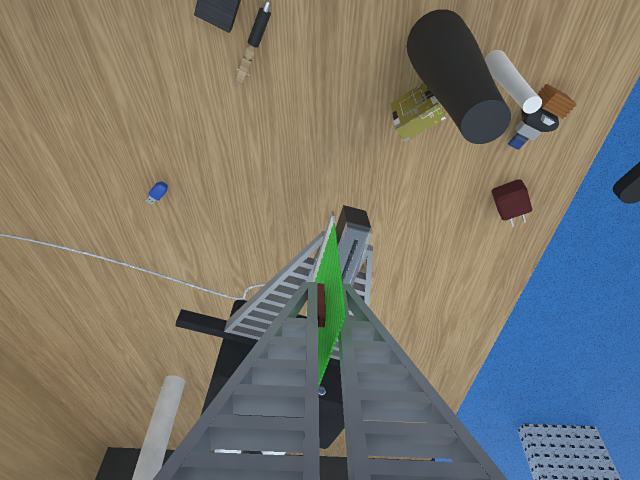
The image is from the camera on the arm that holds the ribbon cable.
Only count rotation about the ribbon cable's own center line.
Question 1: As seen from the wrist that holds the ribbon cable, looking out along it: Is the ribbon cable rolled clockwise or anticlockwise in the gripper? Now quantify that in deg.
12° clockwise
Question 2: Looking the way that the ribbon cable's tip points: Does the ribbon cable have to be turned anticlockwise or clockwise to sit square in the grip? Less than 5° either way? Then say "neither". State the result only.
anticlockwise
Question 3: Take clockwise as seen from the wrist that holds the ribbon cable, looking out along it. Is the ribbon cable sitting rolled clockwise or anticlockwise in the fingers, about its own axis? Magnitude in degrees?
12° clockwise
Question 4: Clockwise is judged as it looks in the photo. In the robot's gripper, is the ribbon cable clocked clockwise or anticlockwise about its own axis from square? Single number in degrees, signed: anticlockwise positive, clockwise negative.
-12
